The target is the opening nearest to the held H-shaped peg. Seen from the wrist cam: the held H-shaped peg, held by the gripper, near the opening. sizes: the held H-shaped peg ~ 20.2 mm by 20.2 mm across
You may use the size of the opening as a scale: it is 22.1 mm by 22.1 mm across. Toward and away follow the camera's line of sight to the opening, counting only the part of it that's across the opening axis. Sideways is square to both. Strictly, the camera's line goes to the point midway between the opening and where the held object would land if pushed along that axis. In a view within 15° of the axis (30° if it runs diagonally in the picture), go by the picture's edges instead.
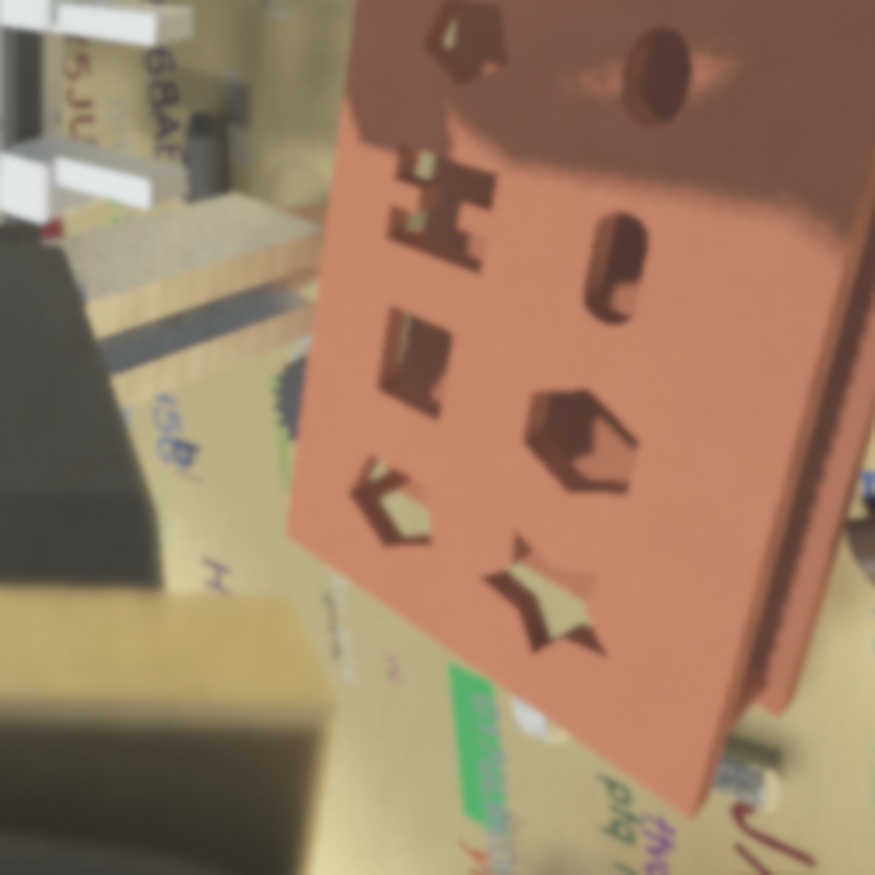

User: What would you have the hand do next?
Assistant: It's lined up and straight, so push it straight in.
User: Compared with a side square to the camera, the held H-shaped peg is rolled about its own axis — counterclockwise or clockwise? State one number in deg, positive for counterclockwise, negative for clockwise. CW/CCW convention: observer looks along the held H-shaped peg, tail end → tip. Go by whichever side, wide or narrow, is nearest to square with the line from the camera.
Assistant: -35
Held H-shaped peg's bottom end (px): (273, 261)
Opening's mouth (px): (438, 208)
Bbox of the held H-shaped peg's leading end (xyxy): [226, 193, 325, 334]
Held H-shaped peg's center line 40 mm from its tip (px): (109, 314)
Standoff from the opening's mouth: 53.2 mm
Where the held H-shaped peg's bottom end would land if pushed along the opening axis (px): (439, 208)
